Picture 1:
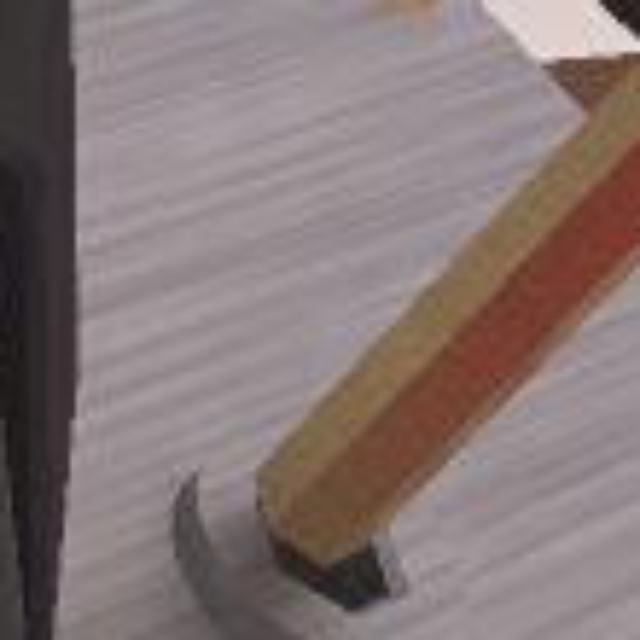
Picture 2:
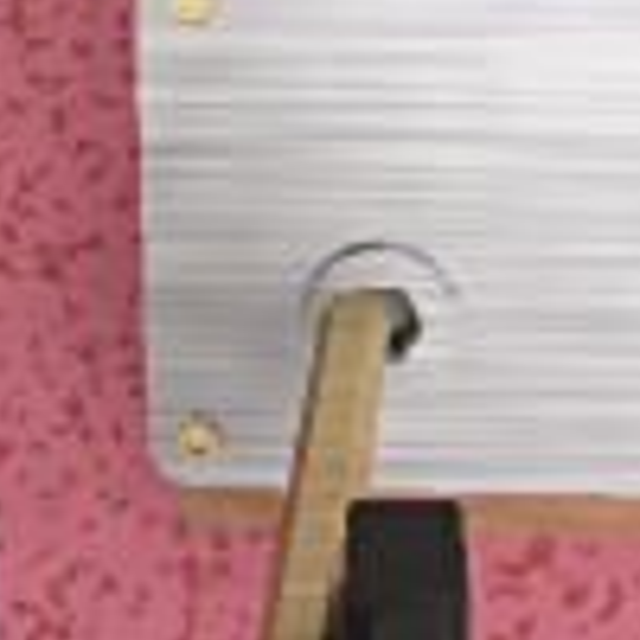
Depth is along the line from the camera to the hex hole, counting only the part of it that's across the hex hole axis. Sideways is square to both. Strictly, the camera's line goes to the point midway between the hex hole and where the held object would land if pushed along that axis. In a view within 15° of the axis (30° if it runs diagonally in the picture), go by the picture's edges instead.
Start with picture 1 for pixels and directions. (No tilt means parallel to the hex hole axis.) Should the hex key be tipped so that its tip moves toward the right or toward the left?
Its tip should move toward the right.
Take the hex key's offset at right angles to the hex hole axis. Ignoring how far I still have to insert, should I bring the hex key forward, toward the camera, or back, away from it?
I should bring it back.
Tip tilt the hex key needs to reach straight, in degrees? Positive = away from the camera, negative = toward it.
-3°
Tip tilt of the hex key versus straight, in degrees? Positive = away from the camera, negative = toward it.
+3°
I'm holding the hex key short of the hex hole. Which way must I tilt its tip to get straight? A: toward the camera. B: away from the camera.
A
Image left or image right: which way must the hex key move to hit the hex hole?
Image right
